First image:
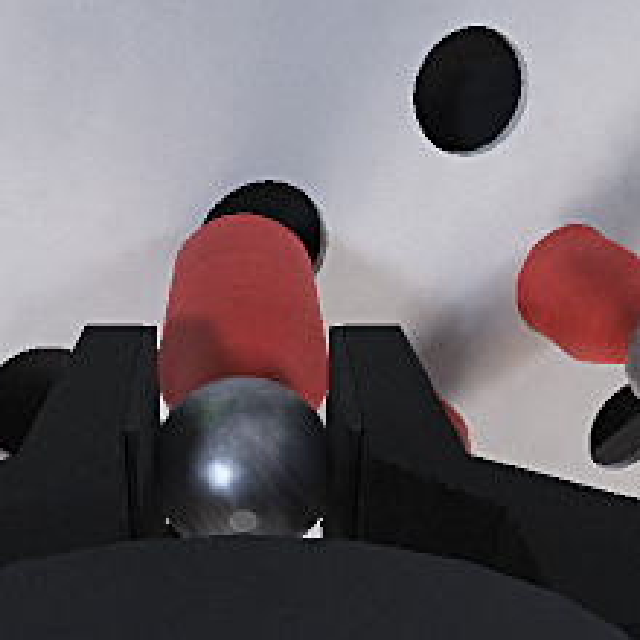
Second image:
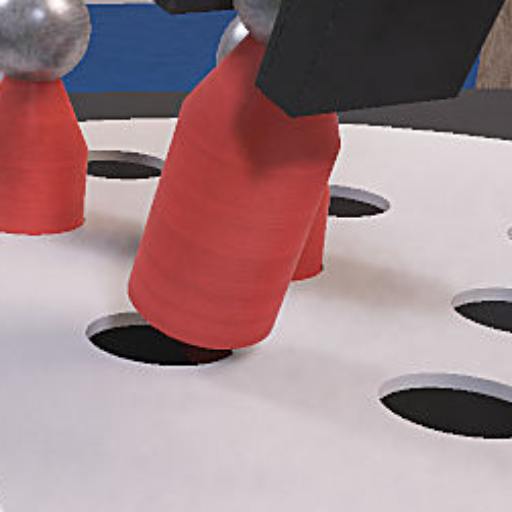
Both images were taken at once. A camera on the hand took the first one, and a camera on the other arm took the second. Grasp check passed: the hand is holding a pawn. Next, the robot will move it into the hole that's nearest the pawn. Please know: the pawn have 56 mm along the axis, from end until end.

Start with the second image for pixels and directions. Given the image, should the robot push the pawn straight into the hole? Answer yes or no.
No. Tilt the pawn's back end 10° to the left and 14° further from the camera, pivoting on its leading end. Move the pawn 5 mm to the left and 3 mm further from the camera. Then slide it straight in.

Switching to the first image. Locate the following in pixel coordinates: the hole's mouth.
(262, 247)

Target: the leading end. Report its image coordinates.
(243, 280)

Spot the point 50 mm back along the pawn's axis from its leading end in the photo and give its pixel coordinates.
(243, 483)

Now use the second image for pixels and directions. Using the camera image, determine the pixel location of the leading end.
(199, 305)

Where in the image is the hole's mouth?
(160, 337)

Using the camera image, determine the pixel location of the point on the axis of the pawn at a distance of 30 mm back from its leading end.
(265, 110)

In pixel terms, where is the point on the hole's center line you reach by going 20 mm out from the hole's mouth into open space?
(173, 196)

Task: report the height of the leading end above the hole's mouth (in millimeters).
6 mm

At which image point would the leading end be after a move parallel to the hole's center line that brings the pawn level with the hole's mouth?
(195, 347)

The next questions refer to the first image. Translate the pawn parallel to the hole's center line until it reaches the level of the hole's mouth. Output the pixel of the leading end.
(230, 264)

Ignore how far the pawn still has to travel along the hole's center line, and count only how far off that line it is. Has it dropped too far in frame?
Yes

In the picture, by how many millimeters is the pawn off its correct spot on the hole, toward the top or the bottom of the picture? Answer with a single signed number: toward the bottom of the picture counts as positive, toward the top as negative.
+2 mm

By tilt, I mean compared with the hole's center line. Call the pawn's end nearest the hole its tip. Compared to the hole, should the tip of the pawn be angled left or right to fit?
Left.
